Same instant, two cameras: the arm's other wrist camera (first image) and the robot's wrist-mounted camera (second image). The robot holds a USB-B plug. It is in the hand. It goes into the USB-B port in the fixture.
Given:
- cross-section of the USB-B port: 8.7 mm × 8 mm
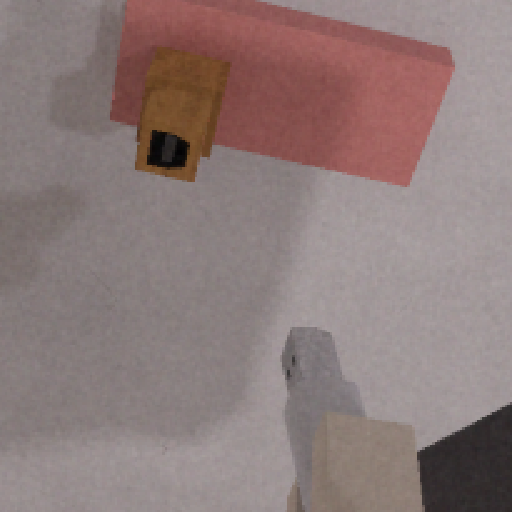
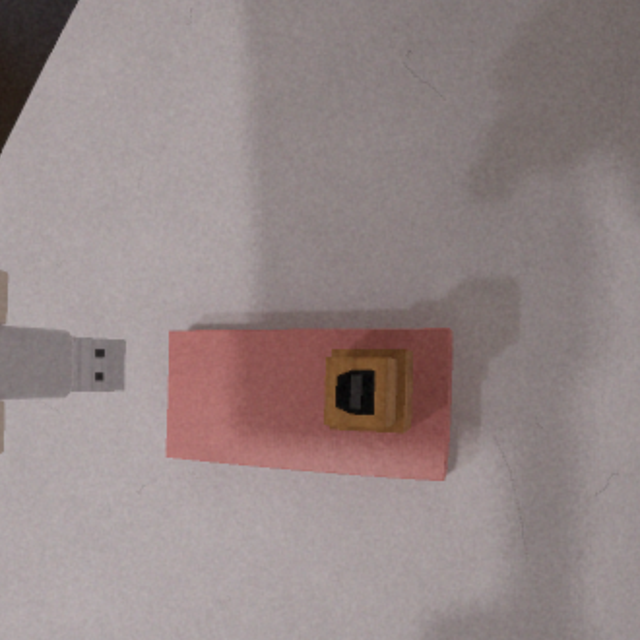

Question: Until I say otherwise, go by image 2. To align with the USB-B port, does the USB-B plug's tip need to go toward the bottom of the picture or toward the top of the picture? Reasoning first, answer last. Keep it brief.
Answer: Tip at [110, 365], USB-B port at [355, 392]
Gap along the axis ≈ 39.8 mm
Pushed straight in, it lands at [214, 367]
Its miss has a component of 28.4 px toward the top of the picture
Scale that way ≈ 4.94 px/mm
Offset = 28.4 / 4.94 = 5.7 mm
Answer: Down
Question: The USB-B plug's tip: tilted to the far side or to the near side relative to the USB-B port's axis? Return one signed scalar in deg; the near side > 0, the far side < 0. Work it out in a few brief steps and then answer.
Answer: If it were straight, the USB-B plug would be seen about 34° from end-on
It's seen about 47° from end-on
Its rear end leans 47 - 34 = 13° to the far side, so its tip points to the near side
Answer: 13
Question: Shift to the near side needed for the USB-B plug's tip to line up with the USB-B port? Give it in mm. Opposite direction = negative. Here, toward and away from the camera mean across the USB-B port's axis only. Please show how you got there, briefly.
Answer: Image 2: tip at [110, 365], USB-B port at [355, 392]
Image 1: tip at [306, 342], USB-B port at [168, 151]
Let g be the gap along the axis, d the offset away from image 2's camera, and s the offset downward in image 2
s ≈ -5.7 mm
In image 2 it looks 37.6 mm out along the axis: 0.21 g + 0.97 d + 0.1 s = 37.6
In image 1 it looks 24.3 mm out along the axis: 0.58 g - 0.12 d - 0.8 s = 24.3
Solving: g = 40.4 mm, d = 30.6 mm
Answer: 30.6
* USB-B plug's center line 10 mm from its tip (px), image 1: [317, 388]
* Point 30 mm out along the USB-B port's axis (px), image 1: [139, 248]
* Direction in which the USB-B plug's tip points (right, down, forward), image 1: [-0.22, -0.59, 0.78]
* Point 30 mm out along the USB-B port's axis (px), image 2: [314, 397]
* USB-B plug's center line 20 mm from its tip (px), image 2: [7, 362]
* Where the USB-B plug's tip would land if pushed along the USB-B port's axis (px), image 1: [311, 200]
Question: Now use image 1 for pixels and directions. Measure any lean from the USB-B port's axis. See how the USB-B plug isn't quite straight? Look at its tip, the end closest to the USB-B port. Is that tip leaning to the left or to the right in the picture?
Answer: Left
